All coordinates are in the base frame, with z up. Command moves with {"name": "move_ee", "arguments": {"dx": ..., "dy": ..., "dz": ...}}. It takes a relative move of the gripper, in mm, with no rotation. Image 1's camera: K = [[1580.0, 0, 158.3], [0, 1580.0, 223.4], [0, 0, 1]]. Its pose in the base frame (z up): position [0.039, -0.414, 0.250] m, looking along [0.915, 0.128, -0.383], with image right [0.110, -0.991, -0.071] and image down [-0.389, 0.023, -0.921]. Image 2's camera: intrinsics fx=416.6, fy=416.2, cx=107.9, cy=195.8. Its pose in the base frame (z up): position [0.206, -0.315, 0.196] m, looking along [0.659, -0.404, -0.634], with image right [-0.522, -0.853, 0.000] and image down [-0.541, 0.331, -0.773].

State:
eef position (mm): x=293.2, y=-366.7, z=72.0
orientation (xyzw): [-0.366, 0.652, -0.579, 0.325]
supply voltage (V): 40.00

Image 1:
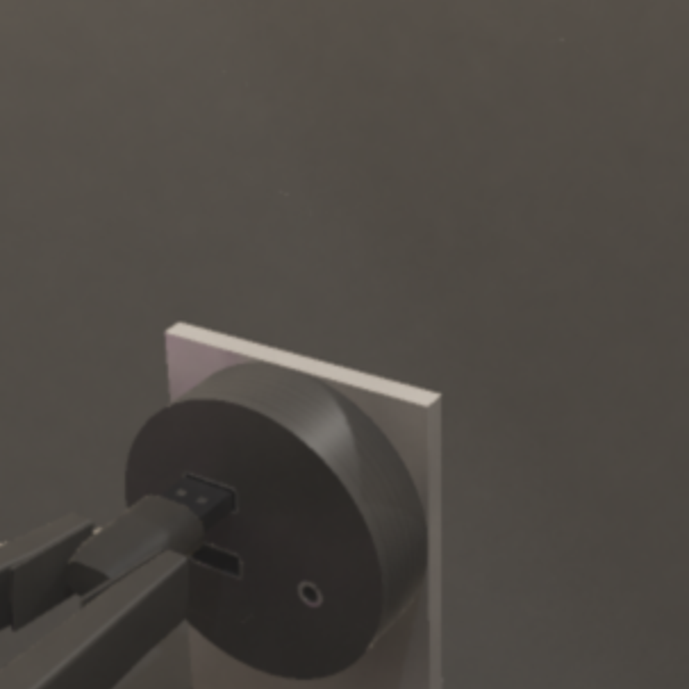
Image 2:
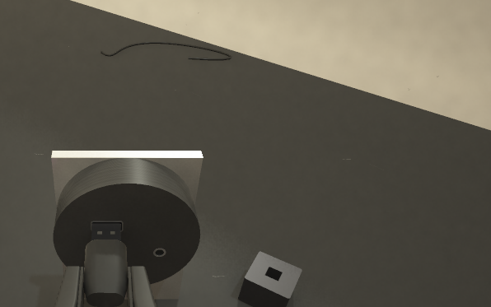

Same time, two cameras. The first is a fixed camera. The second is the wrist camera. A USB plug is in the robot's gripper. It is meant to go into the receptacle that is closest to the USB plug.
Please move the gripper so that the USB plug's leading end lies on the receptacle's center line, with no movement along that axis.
{"name": "move_ee", "arguments": {"dx": -0.1, "dy": -0.2, "dz": 0.1}}
